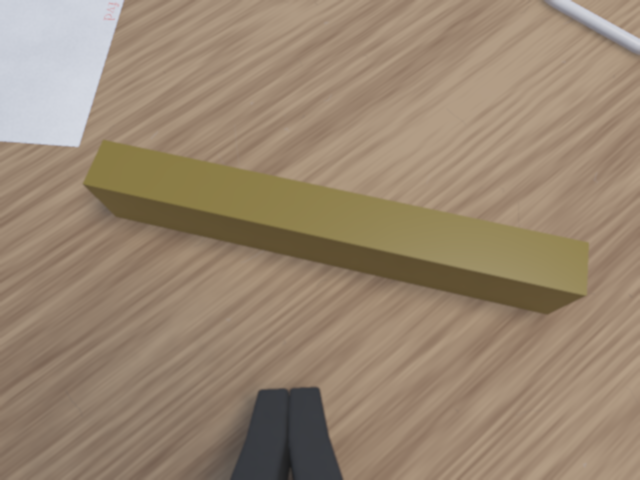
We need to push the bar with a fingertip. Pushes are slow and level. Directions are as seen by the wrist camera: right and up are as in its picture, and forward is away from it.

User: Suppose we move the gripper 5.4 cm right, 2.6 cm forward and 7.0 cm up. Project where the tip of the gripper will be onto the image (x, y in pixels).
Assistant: (445, 188)

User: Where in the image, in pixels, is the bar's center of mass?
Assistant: (328, 228)

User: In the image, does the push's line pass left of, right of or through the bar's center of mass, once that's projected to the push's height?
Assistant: Right of it

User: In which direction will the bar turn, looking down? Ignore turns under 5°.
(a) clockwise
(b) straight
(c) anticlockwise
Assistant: c

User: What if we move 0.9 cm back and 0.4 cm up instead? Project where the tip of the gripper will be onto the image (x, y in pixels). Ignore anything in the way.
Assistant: (288, 403)

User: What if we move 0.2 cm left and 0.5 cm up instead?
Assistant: (285, 389)

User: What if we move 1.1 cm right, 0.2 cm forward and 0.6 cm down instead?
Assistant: (325, 423)

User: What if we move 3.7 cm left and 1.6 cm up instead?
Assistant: (168, 356)
